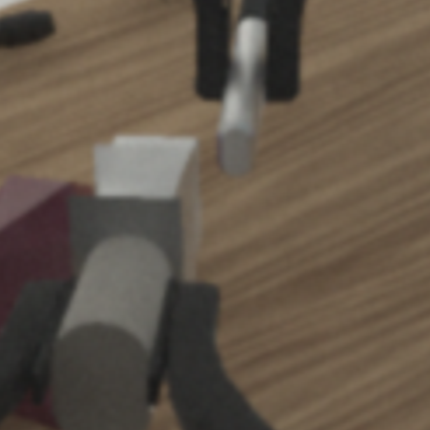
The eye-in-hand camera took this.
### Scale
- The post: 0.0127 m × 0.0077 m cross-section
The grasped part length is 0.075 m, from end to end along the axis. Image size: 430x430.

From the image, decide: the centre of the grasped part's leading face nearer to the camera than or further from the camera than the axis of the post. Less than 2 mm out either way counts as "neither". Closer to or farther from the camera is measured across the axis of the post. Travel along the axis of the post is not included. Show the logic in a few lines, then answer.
Leading end at (157, 190), post at (236, 152)
Gap along the axis ≈ 11.0 mm
Pushed straight on, it lands at (165, 162)
Its miss has a component of 25.3 px further from the camera
Scale that way ≈ 4.54 px/mm
Offset = 25.3 / 4.54 = 5.6 mm
=> Further

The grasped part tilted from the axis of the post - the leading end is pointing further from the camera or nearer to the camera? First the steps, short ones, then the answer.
If it were straight, the grasped part would be seen about 30° from end-on
It's seen about 20° from end-on
Its tail end leans 30 - 20 = 10° nearer to the camera, so its leading end points further from the camera
=> Further

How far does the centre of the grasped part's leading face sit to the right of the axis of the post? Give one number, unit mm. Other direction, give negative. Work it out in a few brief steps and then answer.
Leading end at (157, 190), post at (236, 152)
Gap along the axis ≈ 11.0 mm
Pushed straight on, it lands at (165, 162)
Its miss has a component of 67.3 px to the left
Scale that way ≈ 5.14 px/mm
Offset = 67.3 / 5.14 = 13.1 mm
=> -13.1

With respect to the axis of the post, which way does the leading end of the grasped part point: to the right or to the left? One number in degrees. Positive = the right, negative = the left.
0

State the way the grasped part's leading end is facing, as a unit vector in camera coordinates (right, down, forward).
[0.01, -0.38, 0.92]

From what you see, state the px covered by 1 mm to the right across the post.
5.2

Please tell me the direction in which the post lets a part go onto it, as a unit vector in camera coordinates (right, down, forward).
[0.06, -0.53, 0.84]
